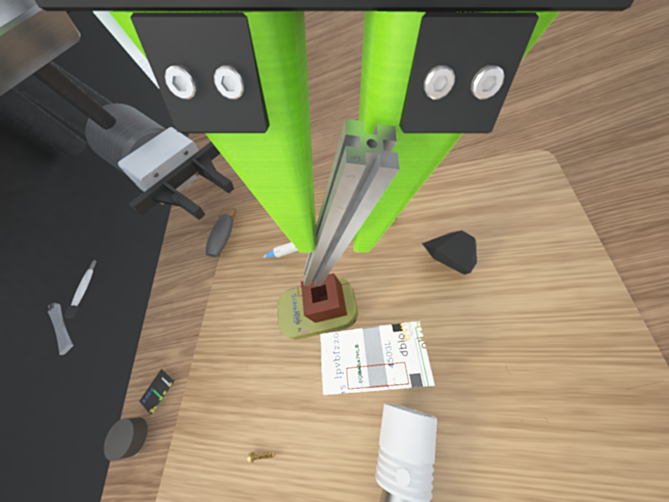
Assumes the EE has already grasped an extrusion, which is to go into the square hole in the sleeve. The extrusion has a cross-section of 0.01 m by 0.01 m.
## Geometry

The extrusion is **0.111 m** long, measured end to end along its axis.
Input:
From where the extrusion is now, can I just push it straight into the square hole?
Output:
No. Tilt the extrusion's rear end 26.1° left and 9.1° toward the top of the picture, pivoting on its tip. Roll it 9.5° counterclockwise, as seen from its rear end. Move the extrusion 5.1 mm left and 0.5 mm toward the bottom of the picture. Then push it straight in.
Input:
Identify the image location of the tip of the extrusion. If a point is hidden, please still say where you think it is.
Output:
(312, 277)
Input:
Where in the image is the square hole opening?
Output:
(319, 293)
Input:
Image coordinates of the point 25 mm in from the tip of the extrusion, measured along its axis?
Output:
(317, 266)
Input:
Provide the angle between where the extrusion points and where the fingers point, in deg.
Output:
28.6
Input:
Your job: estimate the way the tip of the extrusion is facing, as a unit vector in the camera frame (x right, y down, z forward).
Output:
[-0.18, 0.32, 0.93]
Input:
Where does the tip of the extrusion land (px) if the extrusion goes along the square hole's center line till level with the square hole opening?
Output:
(326, 292)
